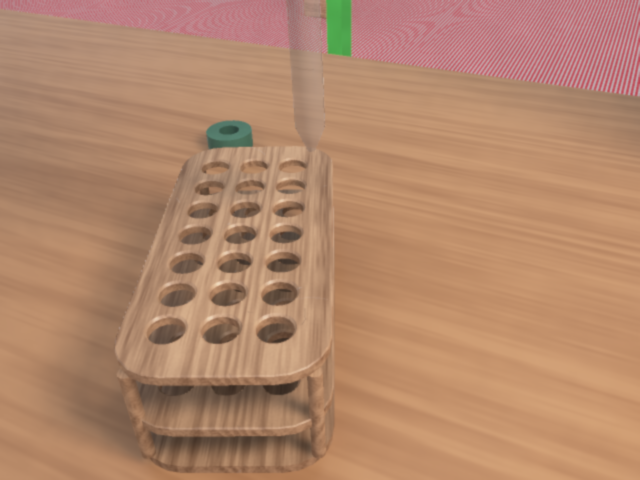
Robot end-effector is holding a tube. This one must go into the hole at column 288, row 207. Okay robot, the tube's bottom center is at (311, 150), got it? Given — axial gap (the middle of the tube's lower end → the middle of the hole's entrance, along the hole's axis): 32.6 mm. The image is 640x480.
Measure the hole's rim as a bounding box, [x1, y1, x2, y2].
[272, 199, 303, 216]

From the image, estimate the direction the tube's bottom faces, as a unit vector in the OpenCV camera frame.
[0.04, 0.82, 0.58]

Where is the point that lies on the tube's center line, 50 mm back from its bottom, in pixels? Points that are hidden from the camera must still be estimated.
(303, 15)

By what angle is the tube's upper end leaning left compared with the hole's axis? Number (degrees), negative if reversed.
+0.7

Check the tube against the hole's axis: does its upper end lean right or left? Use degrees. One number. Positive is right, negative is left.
-0.7

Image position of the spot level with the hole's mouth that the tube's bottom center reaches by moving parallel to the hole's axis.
(314, 221)

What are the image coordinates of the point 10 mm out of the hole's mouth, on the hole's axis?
(286, 187)

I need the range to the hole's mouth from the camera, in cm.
27.2 cm

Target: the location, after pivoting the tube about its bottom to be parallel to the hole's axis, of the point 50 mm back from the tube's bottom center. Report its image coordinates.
(305, 15)

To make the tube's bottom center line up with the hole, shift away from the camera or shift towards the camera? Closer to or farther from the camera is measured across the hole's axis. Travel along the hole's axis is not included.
away
